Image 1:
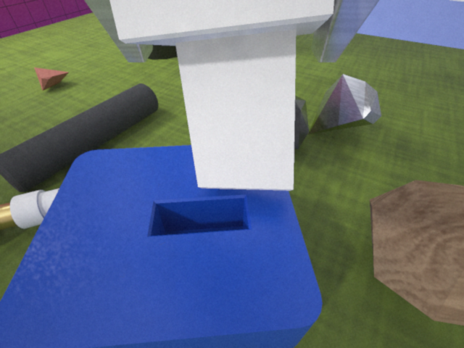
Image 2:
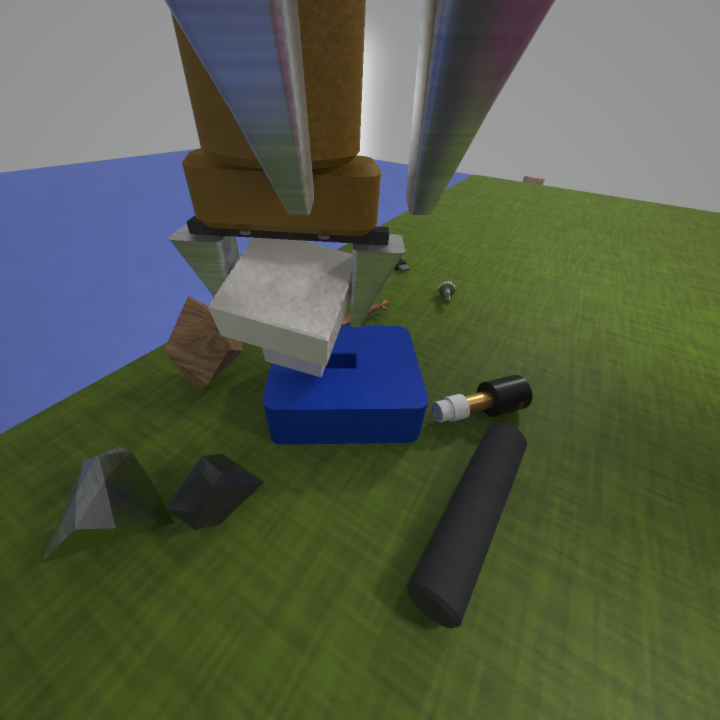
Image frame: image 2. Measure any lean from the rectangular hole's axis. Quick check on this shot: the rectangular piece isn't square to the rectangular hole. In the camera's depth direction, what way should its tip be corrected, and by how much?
Toward the camera, 21°

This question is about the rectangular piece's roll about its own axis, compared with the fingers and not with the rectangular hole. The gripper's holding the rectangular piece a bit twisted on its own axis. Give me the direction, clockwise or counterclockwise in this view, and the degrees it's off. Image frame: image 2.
Clockwise, 12°

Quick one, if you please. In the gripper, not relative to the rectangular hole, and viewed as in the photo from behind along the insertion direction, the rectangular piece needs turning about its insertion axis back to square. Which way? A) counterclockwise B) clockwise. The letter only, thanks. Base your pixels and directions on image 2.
A

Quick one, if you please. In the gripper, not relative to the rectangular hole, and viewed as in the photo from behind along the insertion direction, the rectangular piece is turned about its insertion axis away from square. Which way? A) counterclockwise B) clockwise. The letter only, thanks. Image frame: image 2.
B

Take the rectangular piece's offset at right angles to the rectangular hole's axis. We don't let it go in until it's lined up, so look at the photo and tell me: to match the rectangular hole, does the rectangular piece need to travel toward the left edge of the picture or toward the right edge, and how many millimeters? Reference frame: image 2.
Toward the right edge, 22 mm

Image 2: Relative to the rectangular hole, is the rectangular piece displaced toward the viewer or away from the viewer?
Toward the viewer

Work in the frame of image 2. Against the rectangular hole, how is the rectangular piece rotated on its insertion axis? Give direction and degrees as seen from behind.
Clockwise 16°
